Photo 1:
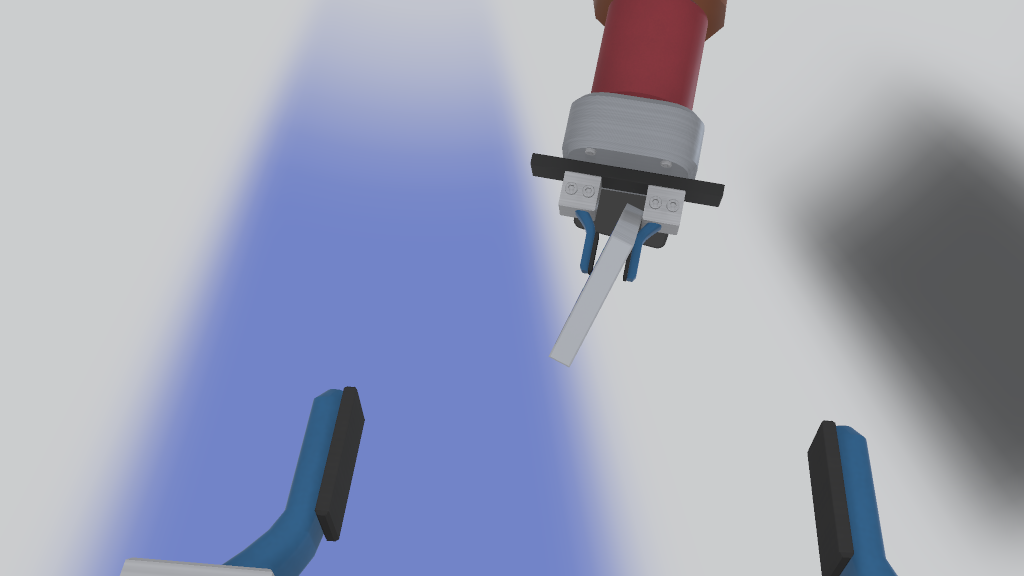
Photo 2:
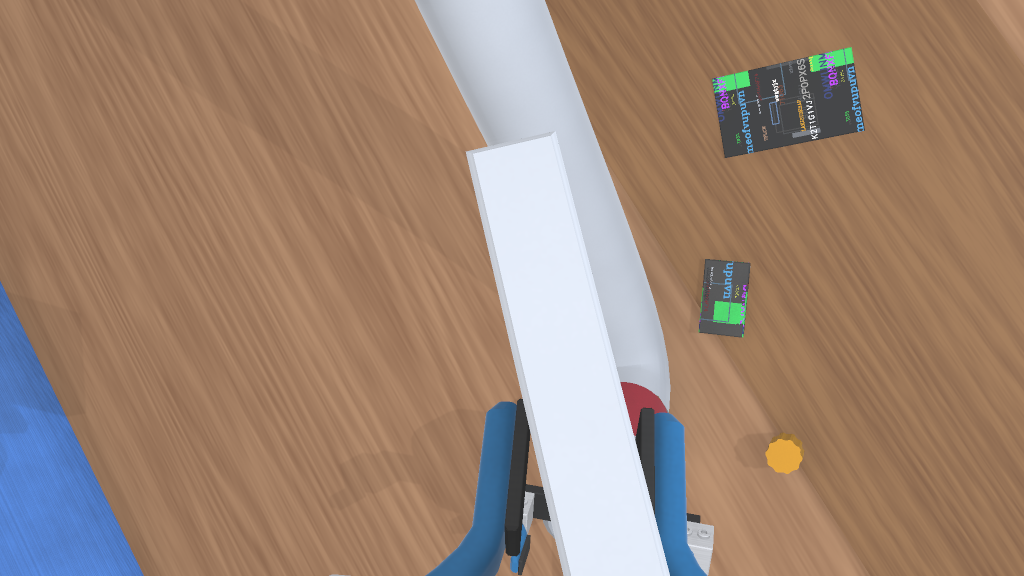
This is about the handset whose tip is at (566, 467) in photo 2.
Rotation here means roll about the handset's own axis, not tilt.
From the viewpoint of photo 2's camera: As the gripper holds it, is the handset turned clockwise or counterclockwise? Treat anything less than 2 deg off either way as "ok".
Counterclockwise
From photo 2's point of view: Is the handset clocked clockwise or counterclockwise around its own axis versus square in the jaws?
Counterclockwise
